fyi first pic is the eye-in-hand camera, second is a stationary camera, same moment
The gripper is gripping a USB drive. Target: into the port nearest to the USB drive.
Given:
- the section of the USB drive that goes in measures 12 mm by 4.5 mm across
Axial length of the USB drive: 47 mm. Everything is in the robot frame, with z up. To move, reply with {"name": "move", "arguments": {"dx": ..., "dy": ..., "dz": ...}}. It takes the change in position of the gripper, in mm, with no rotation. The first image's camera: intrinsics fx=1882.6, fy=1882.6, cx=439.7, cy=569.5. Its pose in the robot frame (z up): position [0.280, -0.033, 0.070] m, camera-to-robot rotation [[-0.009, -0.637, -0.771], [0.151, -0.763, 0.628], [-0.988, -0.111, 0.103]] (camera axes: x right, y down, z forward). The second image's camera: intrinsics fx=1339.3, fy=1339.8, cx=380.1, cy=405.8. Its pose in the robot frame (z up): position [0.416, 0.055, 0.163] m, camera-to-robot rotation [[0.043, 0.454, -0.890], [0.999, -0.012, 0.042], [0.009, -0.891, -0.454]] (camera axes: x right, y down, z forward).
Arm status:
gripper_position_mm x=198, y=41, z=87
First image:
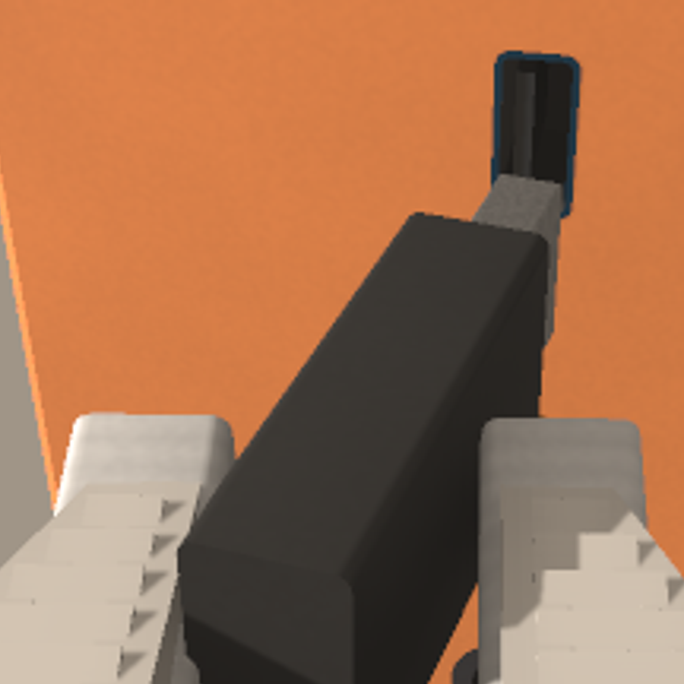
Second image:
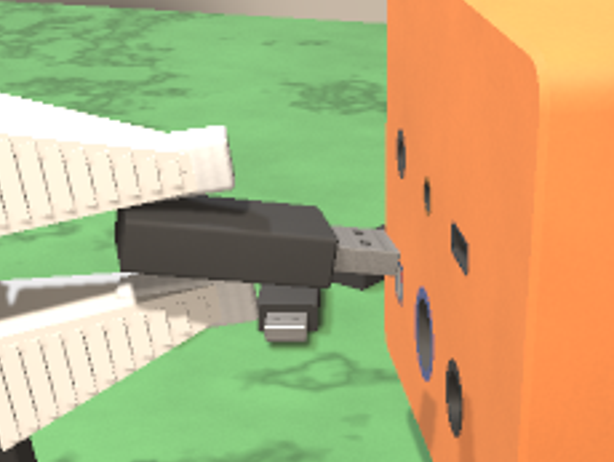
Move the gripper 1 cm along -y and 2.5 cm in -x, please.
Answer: {"name": "move", "arguments": {"dx": -25, "dy": -10, "dz": 0}}
